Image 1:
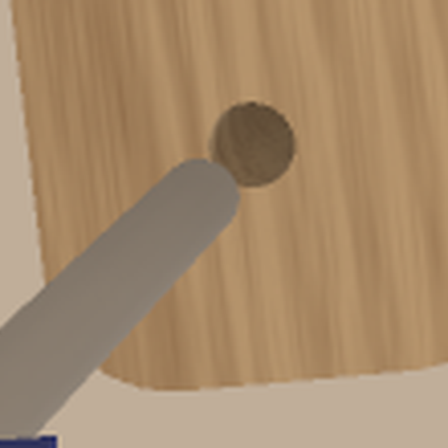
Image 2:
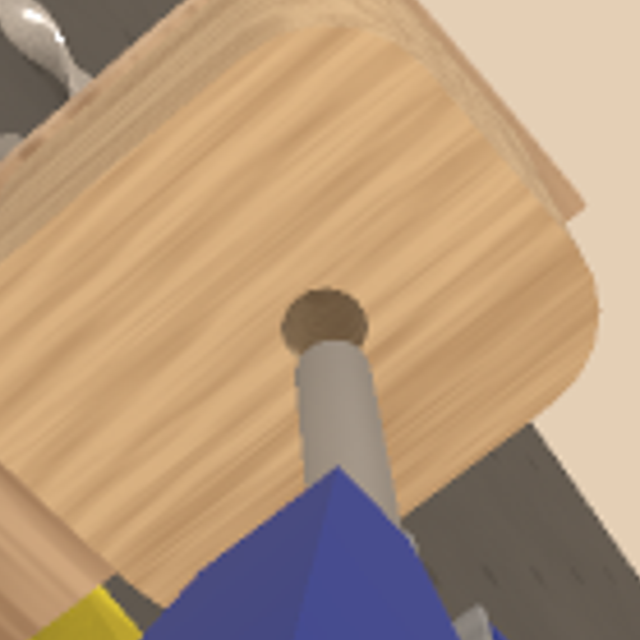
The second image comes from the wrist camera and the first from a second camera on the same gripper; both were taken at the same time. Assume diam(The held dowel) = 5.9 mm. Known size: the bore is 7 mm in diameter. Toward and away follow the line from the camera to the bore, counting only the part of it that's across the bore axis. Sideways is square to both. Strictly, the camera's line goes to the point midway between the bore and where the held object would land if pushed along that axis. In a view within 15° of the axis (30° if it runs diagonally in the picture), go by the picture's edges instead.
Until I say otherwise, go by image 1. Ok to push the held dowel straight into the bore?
Yes. It's lined up and straight, so slide it straight in.
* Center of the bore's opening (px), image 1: (251, 145)
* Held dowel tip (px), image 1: (199, 197)
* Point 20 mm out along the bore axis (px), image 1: (124, 270)
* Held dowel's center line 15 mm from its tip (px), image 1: (91, 305)
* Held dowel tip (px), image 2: (333, 375)
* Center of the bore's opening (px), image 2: (324, 328)
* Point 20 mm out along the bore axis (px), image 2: (339, 442)
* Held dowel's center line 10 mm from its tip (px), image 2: (341, 434)
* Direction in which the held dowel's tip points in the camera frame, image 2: [-0.04, -0.38, 0.92]
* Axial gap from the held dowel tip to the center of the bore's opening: 9 mm
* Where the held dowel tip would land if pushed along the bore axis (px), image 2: (326, 328)
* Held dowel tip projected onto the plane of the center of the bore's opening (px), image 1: (250, 146)
